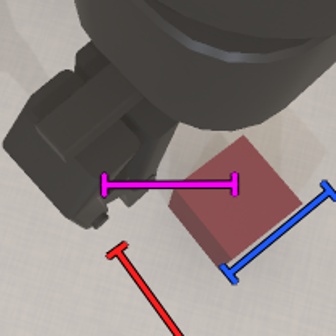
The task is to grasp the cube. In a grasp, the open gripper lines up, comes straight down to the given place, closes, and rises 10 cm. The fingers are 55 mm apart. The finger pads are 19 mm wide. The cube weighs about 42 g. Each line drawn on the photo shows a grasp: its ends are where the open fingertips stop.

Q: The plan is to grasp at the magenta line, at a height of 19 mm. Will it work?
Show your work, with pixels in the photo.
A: Open fingertips: (104, 184) and (234, 184)
Way in: a finger hits the cube at (241, 151).
Answer: No.
